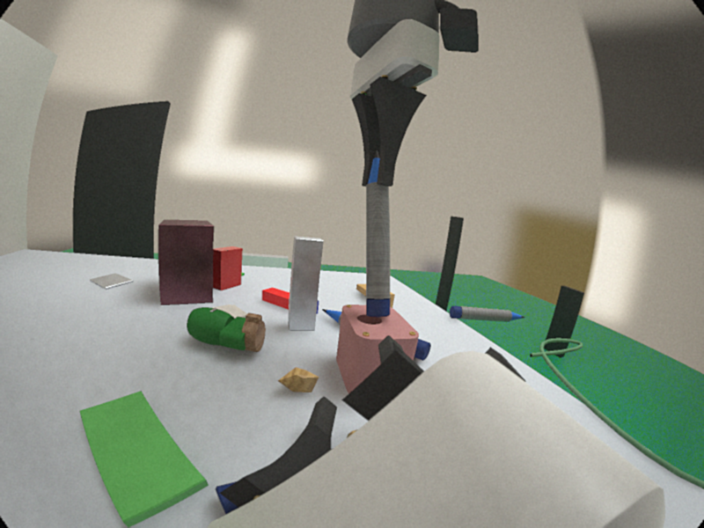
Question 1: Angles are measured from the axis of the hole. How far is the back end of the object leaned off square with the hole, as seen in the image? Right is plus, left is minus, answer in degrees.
-9°
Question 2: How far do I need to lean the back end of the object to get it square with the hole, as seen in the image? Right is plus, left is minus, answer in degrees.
9°
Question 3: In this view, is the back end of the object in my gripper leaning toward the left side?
Yes
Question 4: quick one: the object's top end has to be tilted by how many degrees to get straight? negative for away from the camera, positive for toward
+15°
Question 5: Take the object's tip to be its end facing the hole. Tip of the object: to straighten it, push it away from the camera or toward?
Away
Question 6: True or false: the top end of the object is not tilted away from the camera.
False
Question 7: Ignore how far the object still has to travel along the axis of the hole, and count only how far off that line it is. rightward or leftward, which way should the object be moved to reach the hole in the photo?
leftward
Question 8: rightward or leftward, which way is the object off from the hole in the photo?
rightward
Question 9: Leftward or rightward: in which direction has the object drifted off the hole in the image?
Rightward
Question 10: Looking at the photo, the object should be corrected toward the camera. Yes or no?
Yes
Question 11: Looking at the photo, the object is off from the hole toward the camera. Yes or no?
No
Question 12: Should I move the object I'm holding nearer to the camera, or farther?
I should move it nearer.
